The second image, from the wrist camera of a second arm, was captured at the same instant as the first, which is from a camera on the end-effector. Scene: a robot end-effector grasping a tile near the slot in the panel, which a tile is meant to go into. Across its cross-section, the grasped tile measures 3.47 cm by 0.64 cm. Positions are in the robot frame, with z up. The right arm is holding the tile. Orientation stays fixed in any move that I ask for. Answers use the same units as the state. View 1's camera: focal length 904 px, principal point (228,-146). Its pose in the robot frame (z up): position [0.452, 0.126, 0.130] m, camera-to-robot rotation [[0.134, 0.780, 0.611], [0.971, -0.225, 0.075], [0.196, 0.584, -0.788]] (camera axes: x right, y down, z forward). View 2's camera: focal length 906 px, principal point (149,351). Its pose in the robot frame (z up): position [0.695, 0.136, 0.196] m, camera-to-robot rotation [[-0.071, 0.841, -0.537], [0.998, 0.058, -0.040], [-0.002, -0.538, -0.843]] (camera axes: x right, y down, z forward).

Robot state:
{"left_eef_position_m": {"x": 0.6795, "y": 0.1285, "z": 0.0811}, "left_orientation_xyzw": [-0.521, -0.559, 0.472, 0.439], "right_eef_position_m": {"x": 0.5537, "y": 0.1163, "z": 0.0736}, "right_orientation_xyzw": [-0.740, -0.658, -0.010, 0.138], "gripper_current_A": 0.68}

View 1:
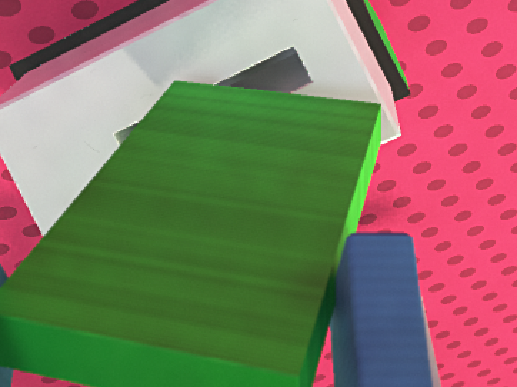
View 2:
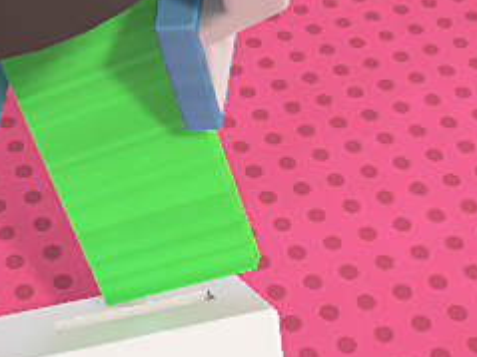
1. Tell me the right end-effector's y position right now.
0.1163
